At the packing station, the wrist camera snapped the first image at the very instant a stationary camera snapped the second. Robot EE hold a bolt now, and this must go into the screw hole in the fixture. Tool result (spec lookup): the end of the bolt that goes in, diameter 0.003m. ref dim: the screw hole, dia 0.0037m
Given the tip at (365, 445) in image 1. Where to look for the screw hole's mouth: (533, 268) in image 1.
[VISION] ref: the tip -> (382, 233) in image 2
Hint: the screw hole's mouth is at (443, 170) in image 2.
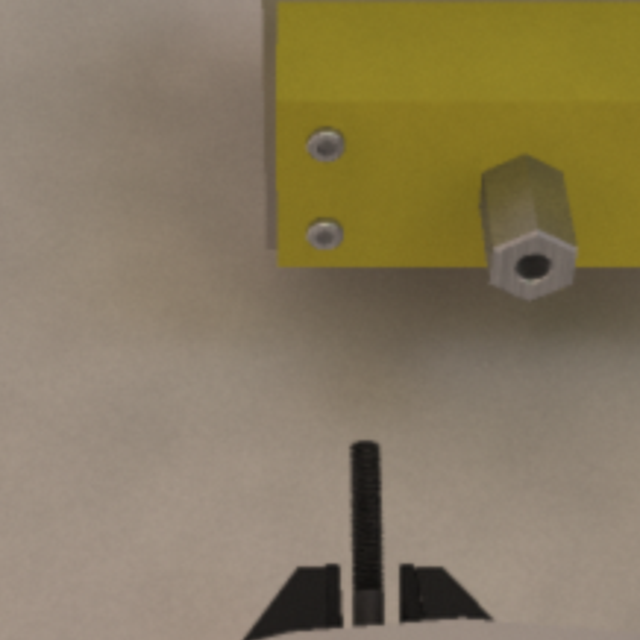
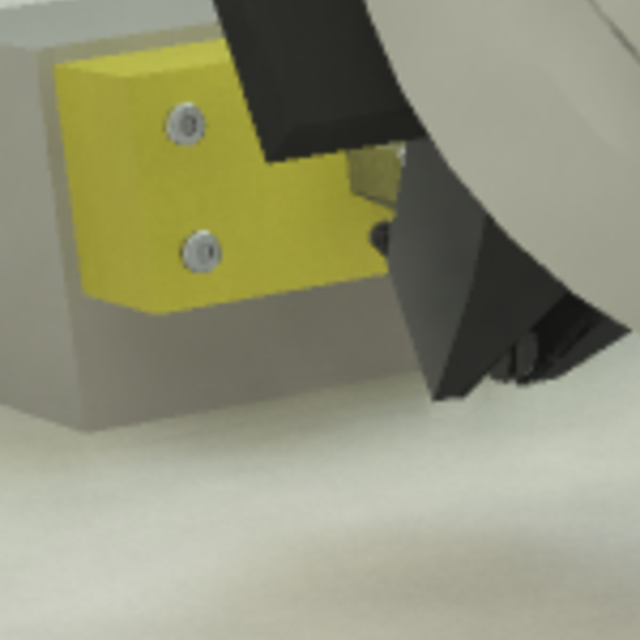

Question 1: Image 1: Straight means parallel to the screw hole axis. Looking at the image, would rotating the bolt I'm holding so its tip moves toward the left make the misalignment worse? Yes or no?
No
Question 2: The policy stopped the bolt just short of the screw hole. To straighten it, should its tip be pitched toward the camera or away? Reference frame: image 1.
Its tip should be pitched away from the camera.
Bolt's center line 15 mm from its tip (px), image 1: (368, 598)
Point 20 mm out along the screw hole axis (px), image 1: (555, 405)
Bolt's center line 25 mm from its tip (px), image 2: (504, 347)
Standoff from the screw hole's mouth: 24 mm
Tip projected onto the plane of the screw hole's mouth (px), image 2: (277, 210)
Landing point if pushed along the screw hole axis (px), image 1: (358, 276)
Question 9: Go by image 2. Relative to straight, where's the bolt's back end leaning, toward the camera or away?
It's leaning away from the camera.
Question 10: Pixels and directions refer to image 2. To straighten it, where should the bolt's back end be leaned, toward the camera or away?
It should be leaned toward the camera.
